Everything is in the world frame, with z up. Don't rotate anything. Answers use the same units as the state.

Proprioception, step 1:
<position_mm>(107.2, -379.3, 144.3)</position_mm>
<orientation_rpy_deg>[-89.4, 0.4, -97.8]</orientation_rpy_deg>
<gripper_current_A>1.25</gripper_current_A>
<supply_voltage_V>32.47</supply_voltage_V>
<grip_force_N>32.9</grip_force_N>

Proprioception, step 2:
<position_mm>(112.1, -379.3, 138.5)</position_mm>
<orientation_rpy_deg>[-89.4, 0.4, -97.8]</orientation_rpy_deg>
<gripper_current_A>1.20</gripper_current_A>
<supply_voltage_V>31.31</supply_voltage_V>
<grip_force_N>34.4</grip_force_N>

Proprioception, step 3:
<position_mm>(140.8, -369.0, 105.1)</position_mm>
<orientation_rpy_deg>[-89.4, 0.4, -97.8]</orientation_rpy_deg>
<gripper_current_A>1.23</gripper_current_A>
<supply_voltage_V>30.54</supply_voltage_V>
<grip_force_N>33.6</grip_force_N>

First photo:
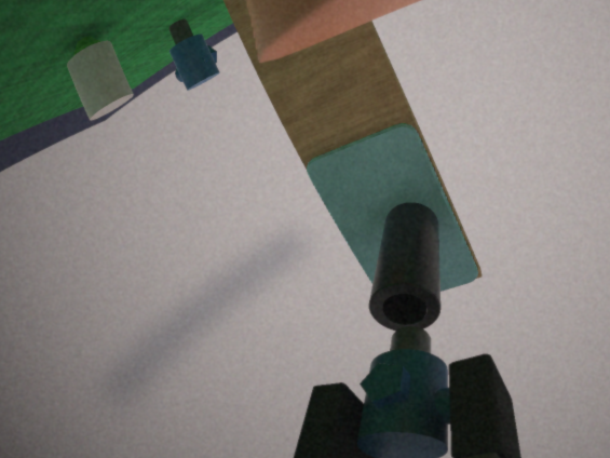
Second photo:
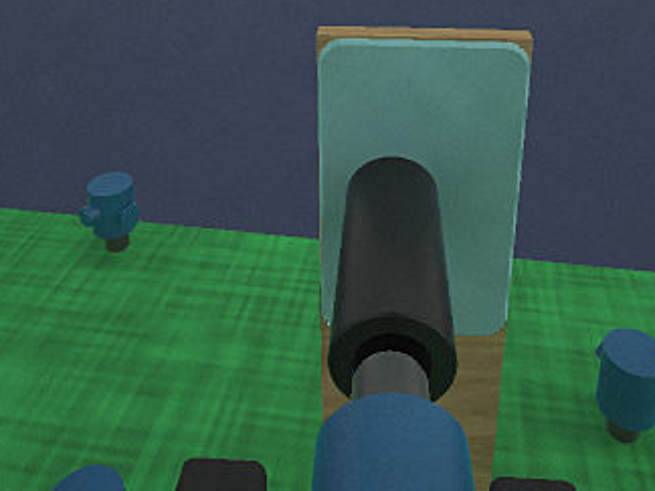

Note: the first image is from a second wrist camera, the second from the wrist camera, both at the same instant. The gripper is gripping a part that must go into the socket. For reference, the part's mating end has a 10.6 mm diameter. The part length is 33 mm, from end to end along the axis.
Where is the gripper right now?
(140.8, -369.0, 105.1)
